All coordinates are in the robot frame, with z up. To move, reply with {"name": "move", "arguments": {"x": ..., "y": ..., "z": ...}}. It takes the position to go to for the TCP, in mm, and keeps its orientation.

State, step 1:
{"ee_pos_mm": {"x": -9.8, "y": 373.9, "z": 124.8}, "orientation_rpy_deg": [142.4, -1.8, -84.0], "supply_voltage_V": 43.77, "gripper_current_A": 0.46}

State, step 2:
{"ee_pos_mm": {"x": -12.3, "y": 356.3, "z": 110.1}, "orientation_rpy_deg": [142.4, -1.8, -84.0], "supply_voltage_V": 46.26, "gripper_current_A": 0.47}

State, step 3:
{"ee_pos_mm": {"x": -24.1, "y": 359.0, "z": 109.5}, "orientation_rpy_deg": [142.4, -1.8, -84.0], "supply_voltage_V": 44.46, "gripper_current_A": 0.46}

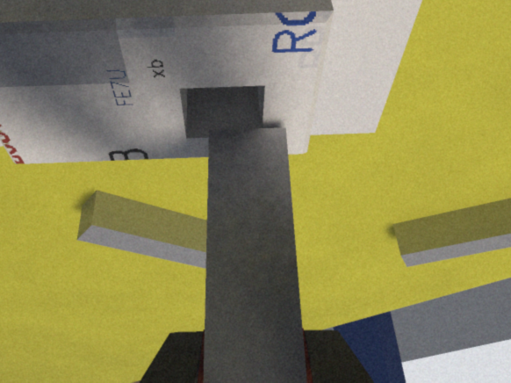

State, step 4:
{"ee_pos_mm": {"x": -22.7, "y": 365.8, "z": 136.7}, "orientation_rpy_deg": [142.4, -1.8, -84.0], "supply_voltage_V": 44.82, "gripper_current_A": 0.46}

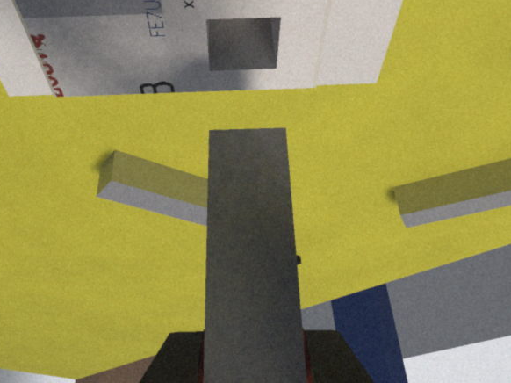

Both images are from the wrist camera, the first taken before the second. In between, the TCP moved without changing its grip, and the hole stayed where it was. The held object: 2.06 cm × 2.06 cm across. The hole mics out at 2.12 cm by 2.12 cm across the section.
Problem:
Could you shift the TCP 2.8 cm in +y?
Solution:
{"name": "move", "arguments": {"x": -22.7, "y": 393.8, "z": 136.7}}
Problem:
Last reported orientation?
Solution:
[142.4, -1.8, -84.0]
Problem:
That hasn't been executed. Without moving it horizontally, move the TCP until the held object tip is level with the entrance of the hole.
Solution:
{"name": "move", "arguments": {"x": -22.7, "y": 365.8, "z": 107.6}}
